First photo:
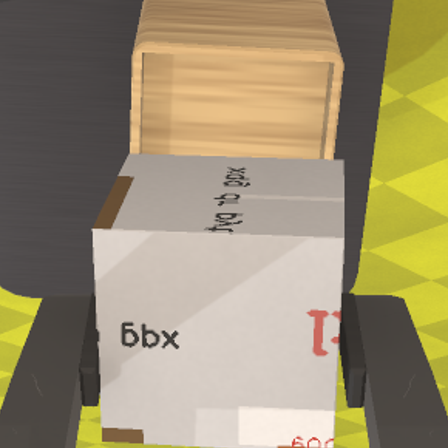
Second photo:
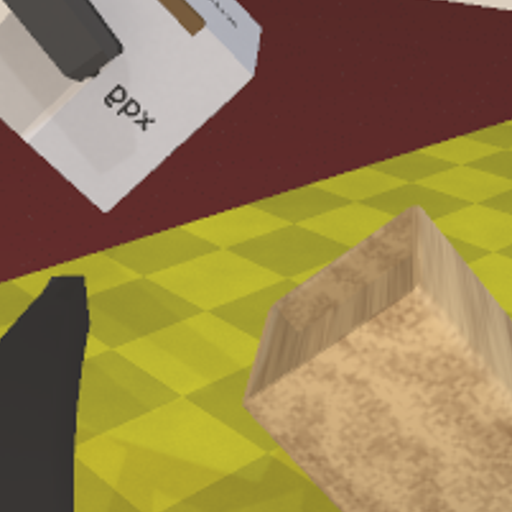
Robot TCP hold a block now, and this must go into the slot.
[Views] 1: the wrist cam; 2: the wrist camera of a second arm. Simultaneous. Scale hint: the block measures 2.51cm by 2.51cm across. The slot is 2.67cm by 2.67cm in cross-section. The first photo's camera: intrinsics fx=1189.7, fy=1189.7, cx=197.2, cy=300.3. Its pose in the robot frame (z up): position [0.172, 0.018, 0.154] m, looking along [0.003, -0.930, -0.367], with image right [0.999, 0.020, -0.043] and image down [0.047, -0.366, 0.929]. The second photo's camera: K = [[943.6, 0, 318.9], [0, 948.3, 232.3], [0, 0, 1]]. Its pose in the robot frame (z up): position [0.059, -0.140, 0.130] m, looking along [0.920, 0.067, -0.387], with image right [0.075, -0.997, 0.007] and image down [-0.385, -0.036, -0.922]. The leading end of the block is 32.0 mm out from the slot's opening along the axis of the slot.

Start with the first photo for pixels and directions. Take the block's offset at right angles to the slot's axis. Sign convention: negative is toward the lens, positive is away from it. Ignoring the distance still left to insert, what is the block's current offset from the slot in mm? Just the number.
1.2
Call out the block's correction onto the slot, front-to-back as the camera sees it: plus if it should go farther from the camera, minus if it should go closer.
-1.2 mm
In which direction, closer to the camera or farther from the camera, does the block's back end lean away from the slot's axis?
Closer
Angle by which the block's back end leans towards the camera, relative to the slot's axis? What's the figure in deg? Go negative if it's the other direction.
3
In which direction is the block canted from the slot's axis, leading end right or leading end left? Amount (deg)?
Right, 5°
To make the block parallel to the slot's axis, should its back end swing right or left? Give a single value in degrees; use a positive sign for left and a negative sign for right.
-5
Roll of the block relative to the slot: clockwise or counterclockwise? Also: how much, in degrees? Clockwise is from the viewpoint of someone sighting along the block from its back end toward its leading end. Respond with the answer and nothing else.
Counterclockwise, 3°
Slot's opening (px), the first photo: (232, 147)
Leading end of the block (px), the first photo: (234, 254)
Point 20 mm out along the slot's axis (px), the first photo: (234, 204)
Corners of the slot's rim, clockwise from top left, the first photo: (142, 52), (334, 62), (315, 235), (137, 226)
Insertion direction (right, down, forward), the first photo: [0.01, -0.49, 0.87]
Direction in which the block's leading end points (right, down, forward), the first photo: [0.11, -0.43, 0.89]
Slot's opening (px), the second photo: (334, 297)
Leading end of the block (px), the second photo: (188, 115)
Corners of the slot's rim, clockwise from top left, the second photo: (274, 305), (411, 208), (412, 288), (247, 398)
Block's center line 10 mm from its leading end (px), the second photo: (132, 59)
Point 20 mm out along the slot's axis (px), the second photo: (241, 189)
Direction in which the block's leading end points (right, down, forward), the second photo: [0.67, 0.67, 0.32]
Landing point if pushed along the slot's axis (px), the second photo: (341, 293)
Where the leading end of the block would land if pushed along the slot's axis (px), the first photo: (231, 155)
